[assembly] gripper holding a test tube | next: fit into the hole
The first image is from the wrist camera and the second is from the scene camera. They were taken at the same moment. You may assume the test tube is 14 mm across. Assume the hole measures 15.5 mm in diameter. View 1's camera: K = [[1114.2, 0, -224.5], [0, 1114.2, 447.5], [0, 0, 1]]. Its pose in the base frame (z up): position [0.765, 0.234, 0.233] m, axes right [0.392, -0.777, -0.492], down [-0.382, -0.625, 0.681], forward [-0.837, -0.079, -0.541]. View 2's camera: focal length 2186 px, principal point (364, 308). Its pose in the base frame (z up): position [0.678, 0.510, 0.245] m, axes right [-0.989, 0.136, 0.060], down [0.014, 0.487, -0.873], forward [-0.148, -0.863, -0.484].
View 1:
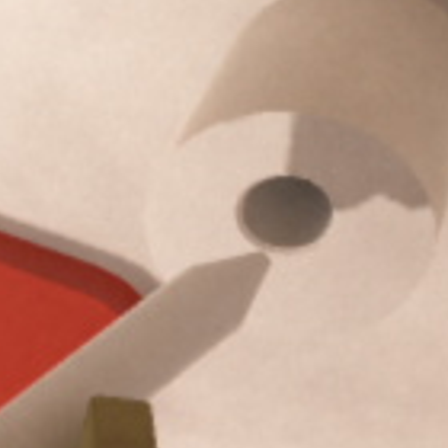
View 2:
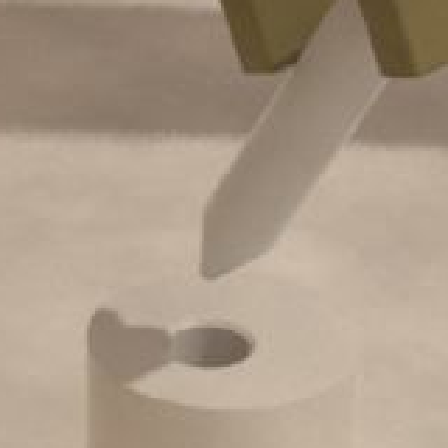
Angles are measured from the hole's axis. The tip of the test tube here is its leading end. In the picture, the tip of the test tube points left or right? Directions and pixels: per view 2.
left
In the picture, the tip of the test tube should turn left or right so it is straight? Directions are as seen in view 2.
right
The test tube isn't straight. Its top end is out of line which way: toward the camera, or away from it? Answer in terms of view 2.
toward
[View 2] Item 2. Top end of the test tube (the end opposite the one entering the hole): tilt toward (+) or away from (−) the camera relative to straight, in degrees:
15°
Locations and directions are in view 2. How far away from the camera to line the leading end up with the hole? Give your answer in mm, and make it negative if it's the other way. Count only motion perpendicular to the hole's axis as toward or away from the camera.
1
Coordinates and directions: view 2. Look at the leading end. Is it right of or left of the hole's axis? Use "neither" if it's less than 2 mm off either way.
neither
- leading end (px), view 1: (263, 259)
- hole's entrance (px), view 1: (284, 215)
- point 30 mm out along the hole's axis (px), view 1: (240, 317)
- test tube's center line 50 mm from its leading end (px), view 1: (47, 426)
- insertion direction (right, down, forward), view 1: [0.49, -0.68, 0.54]
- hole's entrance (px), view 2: (207, 343)
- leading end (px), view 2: (208, 273)
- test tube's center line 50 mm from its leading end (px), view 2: (342, 70)
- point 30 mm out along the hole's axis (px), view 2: (212, 192)
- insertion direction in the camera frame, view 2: [-0.06, 0.87, 0.48]
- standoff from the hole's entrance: 15 mm
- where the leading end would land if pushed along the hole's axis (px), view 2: (205, 345)
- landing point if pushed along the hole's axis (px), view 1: (283, 212)
